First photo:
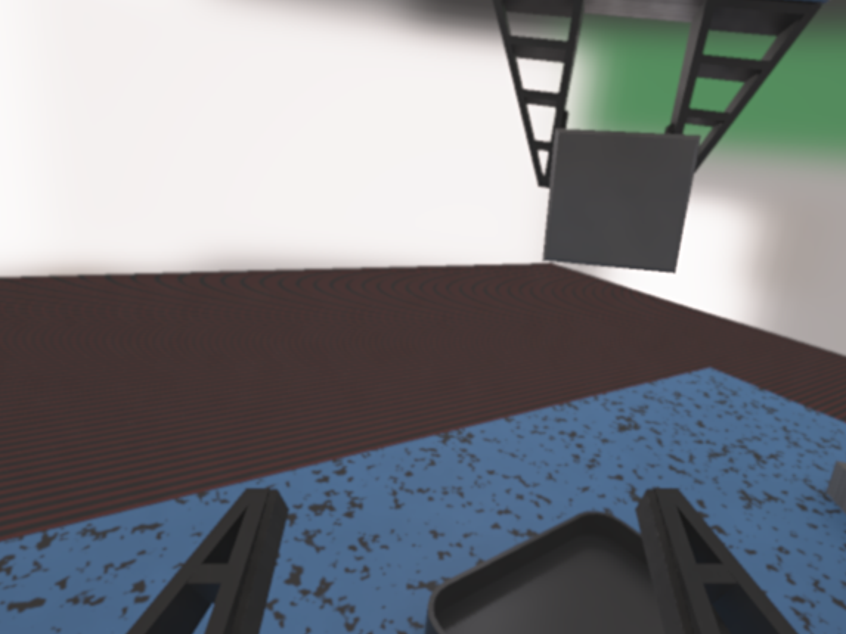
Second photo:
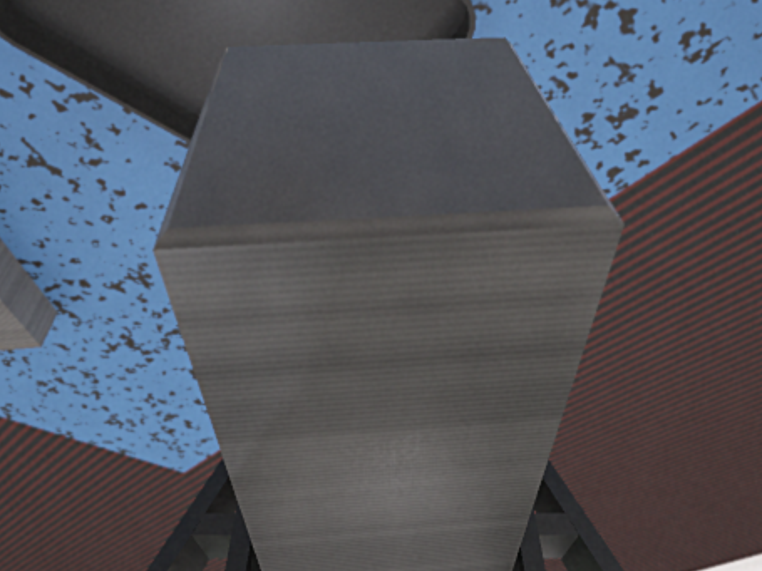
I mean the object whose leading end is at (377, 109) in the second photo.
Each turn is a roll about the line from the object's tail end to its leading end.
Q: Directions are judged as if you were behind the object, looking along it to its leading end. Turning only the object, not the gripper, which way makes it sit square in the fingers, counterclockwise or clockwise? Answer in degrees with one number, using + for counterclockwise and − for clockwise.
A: +4.4
